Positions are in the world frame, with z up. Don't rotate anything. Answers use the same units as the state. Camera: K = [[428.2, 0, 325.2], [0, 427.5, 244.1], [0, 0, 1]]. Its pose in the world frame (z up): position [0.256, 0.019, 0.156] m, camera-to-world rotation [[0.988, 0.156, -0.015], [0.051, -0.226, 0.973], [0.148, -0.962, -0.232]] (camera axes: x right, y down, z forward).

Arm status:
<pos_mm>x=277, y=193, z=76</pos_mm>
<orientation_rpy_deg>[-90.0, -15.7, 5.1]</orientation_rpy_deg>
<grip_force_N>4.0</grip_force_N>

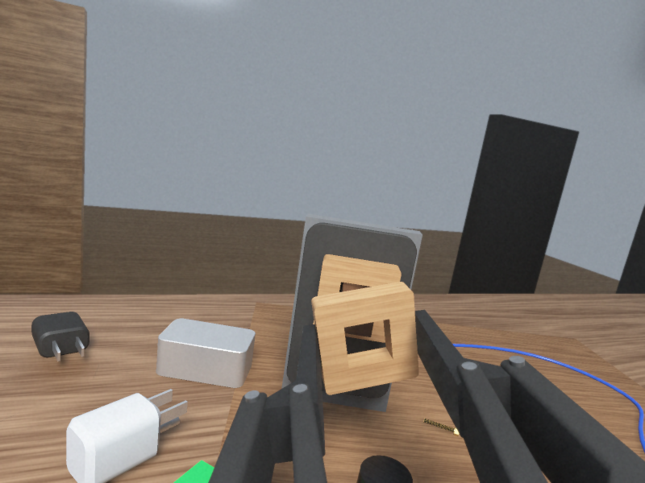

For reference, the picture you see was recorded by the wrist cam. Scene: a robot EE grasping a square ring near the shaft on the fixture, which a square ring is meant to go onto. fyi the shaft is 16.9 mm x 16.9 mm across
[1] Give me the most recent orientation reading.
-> [-90.0, -15.7, 5.1]
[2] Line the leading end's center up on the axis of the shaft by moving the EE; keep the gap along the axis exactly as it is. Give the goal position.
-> x=275, y=193, z=75
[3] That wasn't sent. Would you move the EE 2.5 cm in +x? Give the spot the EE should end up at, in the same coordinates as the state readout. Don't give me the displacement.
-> x=302, y=193, z=76
